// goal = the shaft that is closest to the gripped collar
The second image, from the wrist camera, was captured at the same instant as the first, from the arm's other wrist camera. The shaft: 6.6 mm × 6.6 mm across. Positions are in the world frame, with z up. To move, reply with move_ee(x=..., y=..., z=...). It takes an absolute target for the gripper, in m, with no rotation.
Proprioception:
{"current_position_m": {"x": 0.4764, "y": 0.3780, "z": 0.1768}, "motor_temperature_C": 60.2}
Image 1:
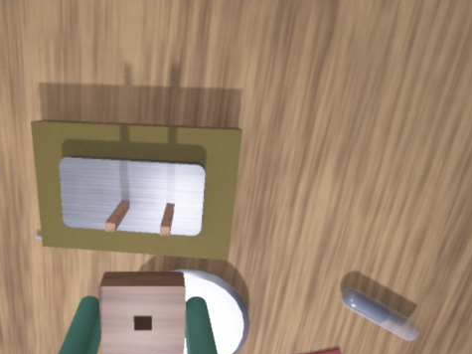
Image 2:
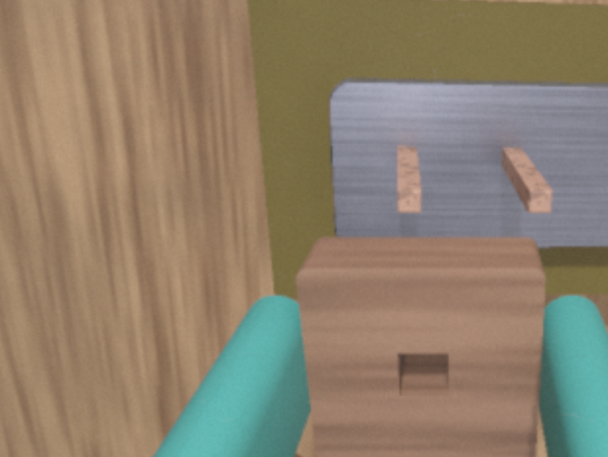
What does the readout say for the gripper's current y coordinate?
0.3780 m
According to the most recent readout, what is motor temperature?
60.2 C
